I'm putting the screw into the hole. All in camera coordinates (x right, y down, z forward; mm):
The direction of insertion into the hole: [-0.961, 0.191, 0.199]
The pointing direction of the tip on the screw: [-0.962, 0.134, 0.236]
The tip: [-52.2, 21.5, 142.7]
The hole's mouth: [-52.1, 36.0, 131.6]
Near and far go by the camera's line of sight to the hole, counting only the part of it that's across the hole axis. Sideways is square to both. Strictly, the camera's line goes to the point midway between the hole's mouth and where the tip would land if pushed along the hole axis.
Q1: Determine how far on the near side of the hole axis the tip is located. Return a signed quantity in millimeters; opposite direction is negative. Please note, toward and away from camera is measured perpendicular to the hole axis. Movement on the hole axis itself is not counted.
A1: -9.2

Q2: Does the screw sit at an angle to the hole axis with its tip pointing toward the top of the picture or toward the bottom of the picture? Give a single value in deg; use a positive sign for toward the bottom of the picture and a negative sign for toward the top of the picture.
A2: -3.5

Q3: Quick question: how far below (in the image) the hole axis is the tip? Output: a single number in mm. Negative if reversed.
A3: -15.7

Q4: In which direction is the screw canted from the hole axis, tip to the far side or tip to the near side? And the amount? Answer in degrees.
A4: Far side, 1.7 deg
